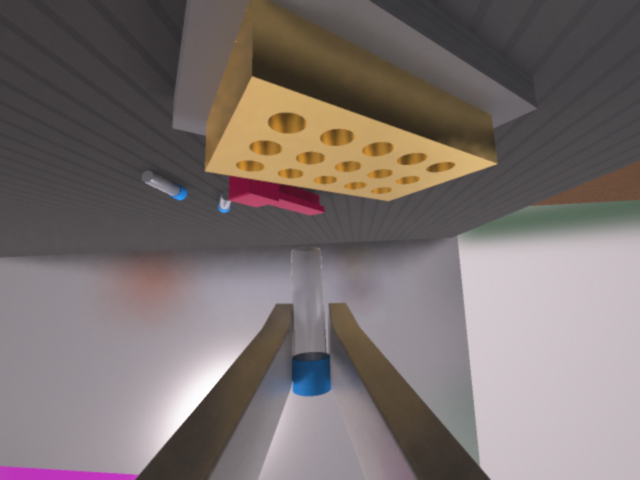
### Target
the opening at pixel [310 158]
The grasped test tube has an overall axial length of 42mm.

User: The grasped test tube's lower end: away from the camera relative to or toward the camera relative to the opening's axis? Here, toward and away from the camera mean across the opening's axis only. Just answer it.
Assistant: Toward
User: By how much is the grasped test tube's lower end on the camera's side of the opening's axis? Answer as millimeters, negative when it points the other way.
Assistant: 12.5
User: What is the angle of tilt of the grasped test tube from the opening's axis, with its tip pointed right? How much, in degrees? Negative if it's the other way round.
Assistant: -1
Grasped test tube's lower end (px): [305, 249]
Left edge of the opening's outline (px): [295, 158]
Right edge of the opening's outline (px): [325, 158]
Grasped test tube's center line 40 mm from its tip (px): [311, 380]
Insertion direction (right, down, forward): [-0.03, -0.99, 0.14]
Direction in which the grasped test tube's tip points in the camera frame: [-0.05, -0.98, 0.17]
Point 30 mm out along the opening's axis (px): [312, 234]
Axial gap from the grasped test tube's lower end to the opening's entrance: 36.8 mm
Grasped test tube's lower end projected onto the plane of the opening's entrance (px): [303, 143]
